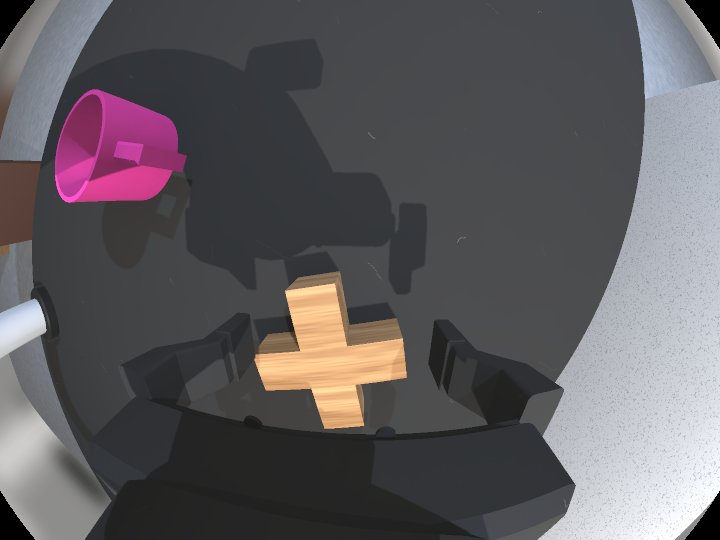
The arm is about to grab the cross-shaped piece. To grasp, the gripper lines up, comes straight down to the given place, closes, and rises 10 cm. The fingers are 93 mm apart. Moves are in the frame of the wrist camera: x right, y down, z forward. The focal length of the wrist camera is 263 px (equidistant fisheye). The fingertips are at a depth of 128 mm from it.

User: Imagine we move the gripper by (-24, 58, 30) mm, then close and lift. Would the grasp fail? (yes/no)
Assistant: yes

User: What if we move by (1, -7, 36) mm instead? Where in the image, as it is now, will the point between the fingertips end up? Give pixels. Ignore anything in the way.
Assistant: (345, 316)

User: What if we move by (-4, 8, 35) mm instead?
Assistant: (337, 340)

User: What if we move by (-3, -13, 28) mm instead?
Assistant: (338, 309)

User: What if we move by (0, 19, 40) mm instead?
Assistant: (344, 353)

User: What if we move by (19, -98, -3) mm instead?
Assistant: (377, 150)

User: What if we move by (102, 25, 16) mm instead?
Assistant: (503, 365)

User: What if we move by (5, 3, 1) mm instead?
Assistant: (349, 347)
